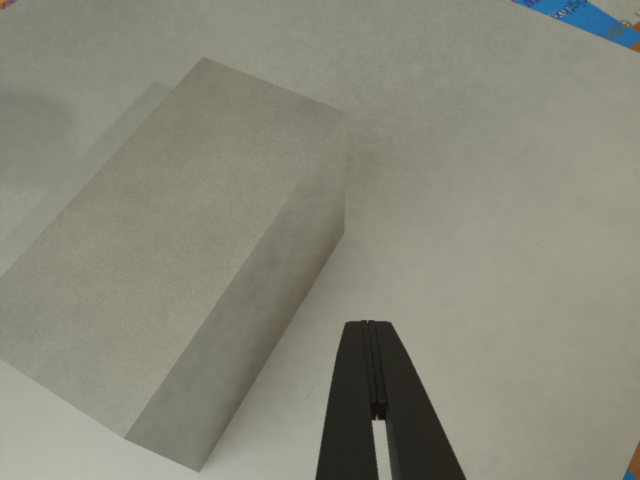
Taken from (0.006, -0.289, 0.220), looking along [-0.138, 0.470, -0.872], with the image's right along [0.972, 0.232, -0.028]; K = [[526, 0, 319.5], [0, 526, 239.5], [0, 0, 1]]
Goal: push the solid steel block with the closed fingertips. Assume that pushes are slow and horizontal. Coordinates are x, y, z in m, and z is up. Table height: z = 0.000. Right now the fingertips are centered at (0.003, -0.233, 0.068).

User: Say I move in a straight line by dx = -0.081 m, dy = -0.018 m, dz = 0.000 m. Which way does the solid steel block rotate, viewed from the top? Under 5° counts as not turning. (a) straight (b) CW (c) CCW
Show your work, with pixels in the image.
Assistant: The push goes from (367, 328) to (97, 325).
In the image, it goes mostly left.
The center of mass is at (201, 268). Projected to the push's height, it's at (183, 233).
The push's line passes below the center of mass.
Pushing left, below the center of mass, turns it clockwise.
Answer: b

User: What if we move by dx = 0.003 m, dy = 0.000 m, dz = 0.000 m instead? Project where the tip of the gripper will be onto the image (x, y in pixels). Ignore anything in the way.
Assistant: (377, 330)

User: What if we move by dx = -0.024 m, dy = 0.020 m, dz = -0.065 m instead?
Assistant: (315, 326)

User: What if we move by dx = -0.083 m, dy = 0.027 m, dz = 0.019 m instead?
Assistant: (127, 173)

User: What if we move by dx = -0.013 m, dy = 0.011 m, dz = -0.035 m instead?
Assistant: (333, 327)

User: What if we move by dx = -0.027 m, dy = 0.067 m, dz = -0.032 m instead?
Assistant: (332, 192)

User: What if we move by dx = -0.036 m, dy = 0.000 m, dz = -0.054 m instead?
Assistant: (273, 355)

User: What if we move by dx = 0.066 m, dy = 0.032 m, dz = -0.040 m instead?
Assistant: (548, 322)
